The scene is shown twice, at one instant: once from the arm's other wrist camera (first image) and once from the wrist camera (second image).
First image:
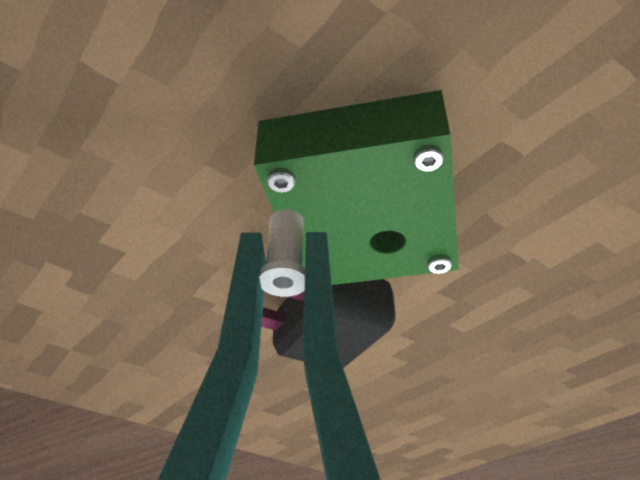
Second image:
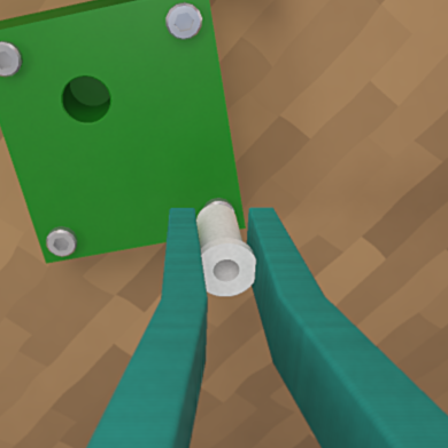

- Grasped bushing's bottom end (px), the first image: [286, 220]
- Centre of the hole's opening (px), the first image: [387, 242]
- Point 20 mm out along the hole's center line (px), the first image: [392, 302]
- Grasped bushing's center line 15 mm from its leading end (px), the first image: [283, 271]
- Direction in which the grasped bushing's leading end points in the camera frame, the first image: [0.01, -0.78, 0.63]
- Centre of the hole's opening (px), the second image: [86, 100]
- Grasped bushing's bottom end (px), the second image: [216, 222]
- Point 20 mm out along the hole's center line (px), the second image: [74, 133]
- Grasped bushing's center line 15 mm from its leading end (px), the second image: [224, 261]
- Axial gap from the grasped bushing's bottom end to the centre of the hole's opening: 11.2 mm
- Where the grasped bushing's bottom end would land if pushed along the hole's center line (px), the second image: [211, 198]
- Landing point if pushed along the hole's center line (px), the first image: [288, 187]
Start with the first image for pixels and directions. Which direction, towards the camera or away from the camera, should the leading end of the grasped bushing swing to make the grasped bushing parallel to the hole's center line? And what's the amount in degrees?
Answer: 0°
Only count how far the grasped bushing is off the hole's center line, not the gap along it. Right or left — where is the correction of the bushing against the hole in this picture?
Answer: Right
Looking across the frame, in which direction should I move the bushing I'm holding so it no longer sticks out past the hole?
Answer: To the right.
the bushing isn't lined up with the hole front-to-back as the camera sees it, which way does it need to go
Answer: back, away from the camera
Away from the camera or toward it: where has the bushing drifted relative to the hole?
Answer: Toward it
